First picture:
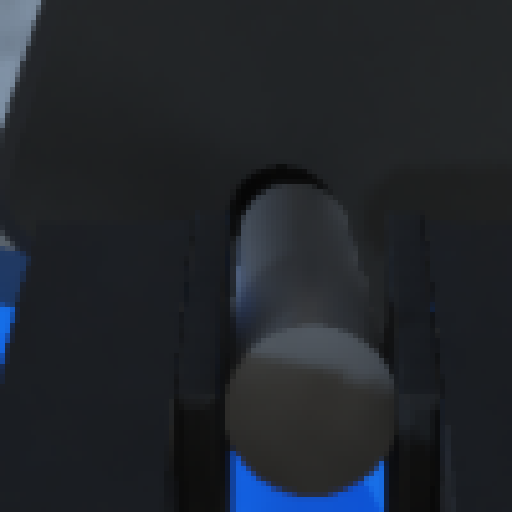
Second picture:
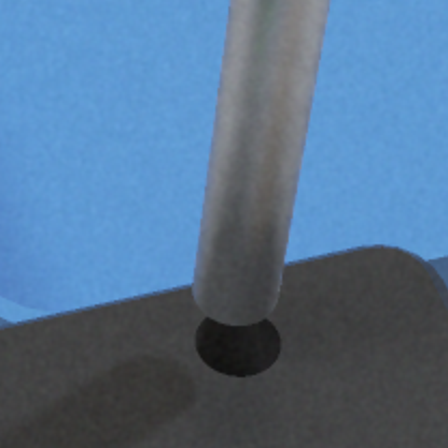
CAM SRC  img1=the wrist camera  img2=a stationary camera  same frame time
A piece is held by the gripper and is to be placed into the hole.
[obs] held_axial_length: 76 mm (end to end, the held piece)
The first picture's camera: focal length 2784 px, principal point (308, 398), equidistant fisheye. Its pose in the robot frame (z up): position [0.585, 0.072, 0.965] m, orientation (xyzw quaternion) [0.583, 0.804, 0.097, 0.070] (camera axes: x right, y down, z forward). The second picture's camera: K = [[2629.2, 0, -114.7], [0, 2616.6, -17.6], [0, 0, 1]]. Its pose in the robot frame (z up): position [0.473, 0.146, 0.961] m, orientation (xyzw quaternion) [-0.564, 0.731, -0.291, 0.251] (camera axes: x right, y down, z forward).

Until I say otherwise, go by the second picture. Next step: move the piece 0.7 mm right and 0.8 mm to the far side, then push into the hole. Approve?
Not yet. Swing the piece's rear end 2° left and 4° to the far side, pivoting on its leading end. Then make that move, and push it straight in.
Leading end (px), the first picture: (294, 238)
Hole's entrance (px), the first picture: (282, 218)
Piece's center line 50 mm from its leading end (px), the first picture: (304, 333)
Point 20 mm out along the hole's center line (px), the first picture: (279, 267)
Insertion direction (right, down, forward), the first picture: [0.00, -0.24, 0.97]
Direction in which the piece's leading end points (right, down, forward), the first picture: [-0.02, -0.17, 0.99]
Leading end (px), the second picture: (235, 289)
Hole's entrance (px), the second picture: (237, 342)
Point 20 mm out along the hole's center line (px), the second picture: (249, 212)
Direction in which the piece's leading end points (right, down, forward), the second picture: [0.01, 0.66, 0.75]
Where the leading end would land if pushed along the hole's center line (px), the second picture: (230, 347)
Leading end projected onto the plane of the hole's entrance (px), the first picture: (295, 217)

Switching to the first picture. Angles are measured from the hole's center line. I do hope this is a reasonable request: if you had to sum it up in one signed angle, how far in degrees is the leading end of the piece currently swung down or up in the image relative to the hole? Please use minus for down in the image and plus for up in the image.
-4°

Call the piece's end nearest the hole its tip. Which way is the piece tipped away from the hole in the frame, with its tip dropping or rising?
dropping
